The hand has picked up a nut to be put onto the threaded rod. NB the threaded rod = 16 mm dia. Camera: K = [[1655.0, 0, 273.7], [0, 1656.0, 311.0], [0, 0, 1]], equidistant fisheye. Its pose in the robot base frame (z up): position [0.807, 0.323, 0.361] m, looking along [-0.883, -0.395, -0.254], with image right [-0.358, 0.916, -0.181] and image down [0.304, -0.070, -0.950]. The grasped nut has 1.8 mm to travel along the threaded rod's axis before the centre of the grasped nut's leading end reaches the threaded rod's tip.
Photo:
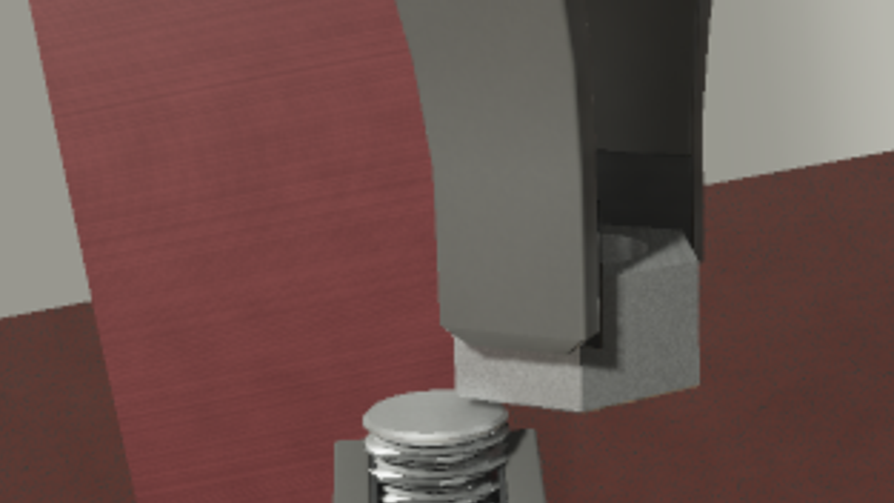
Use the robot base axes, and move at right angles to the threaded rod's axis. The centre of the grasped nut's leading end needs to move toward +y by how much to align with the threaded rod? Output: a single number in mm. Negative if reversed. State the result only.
-13.0
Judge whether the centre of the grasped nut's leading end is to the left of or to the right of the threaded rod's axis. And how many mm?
Right, 15.2 mm
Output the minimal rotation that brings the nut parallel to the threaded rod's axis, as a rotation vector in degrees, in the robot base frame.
[0, 0, 0]
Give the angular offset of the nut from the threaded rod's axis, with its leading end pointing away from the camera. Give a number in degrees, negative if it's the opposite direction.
0
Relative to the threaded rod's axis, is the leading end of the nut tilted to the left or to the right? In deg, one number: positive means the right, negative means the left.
0
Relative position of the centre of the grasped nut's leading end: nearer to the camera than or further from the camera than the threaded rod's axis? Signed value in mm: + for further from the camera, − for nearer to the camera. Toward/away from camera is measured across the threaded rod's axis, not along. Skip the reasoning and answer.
6.6
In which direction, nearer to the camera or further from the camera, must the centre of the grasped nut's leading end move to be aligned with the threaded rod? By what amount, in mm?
Nearer, 6.6 mm
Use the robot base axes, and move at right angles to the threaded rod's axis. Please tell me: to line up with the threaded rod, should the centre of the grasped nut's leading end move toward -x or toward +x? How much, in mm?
+x, 10.1 mm
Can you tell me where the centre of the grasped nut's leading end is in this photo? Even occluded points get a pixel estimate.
(574, 371)
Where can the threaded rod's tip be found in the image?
(435, 411)
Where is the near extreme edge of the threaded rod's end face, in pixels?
(433, 433)
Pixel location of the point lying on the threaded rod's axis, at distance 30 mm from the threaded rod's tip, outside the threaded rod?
(421, 129)
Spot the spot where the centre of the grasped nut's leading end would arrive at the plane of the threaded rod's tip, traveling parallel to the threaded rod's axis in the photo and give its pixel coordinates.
(575, 387)
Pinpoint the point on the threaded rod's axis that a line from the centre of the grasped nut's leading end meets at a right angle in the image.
(434, 395)
